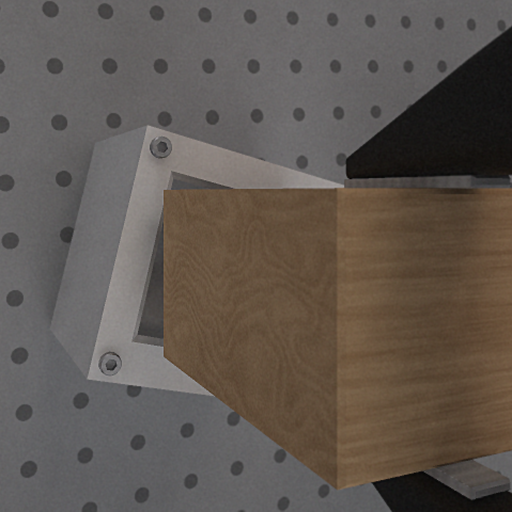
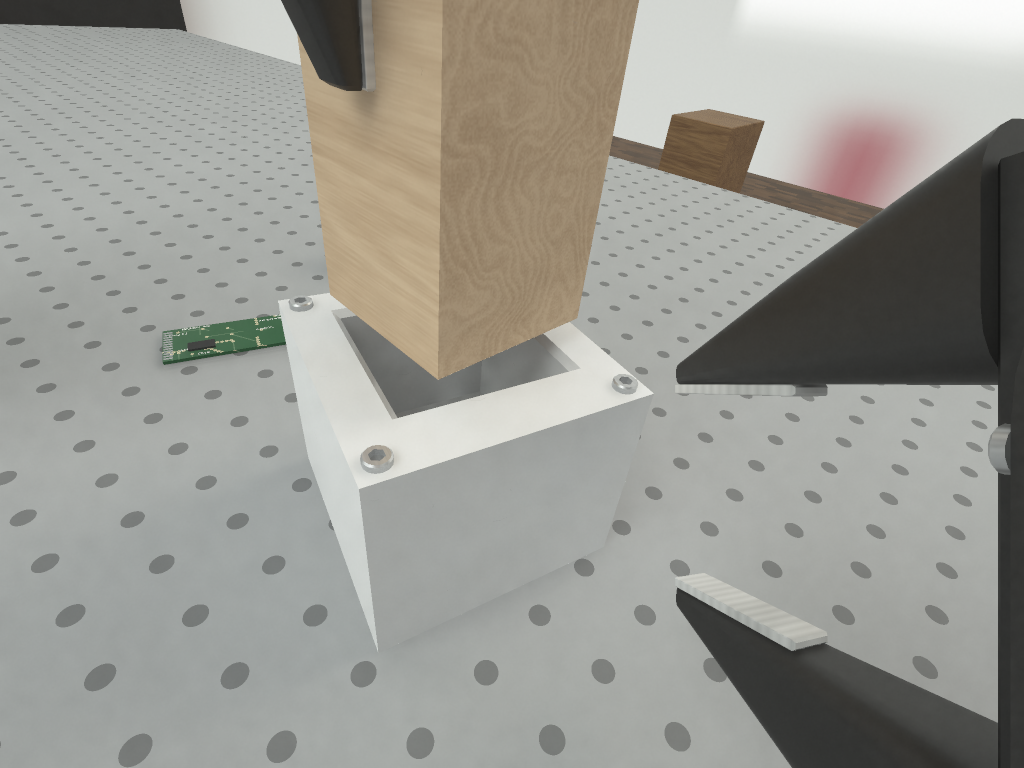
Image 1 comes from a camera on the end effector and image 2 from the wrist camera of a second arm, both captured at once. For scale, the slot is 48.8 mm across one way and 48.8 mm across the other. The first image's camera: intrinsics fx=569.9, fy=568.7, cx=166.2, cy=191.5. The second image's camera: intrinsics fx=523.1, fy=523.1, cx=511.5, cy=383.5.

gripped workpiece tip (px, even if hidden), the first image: [236, 268]
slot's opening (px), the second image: [450, 338]
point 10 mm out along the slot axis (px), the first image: [242, 276]
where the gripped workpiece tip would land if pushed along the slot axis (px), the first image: [224, 265]

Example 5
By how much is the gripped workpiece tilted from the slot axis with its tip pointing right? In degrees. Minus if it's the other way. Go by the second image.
0.0

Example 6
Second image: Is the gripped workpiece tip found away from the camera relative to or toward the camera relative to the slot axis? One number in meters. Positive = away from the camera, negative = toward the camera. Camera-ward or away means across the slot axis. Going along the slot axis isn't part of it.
0.002

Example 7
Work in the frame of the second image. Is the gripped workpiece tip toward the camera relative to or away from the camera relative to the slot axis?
away
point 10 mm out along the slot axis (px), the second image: [451, 306]
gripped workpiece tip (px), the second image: [454, 309]

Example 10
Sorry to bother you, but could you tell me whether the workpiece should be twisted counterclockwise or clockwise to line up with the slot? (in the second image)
Clockwise

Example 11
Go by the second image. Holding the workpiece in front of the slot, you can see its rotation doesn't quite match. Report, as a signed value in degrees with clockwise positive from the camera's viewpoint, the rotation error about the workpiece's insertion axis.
-13.9 degrees
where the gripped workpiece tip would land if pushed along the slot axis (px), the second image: [453, 334]
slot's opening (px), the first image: [227, 271]

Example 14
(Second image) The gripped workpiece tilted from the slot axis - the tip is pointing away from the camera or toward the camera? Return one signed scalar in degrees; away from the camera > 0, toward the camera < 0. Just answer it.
0.0
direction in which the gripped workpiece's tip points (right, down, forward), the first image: [-0.36, 0.00, 0.93]
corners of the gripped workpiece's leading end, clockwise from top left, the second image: [335, 298], [465, 260], [571, 320], [438, 379]
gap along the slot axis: 0.008 m
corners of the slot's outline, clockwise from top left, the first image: [175, 178], [306, 214], [276, 358], [139, 336]
